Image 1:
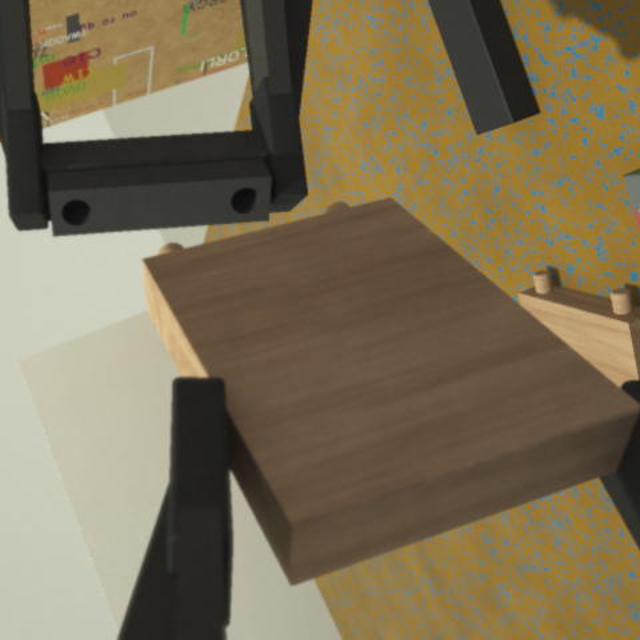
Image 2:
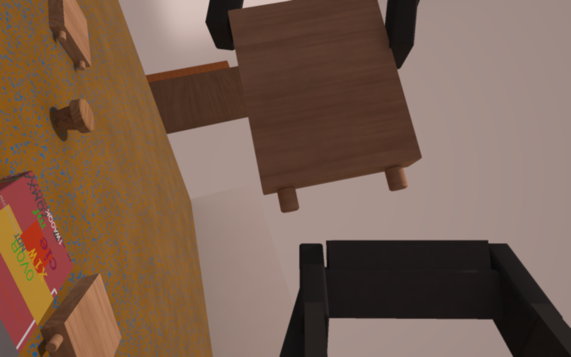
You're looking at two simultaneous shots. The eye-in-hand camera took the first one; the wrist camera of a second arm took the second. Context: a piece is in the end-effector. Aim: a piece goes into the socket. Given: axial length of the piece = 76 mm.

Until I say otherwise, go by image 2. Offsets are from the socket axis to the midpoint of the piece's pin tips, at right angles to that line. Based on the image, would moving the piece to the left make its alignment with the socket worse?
Yes
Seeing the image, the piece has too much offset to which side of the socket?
The left
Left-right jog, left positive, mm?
-18.6 mm
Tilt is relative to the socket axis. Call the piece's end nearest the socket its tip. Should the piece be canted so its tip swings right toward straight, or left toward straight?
Left
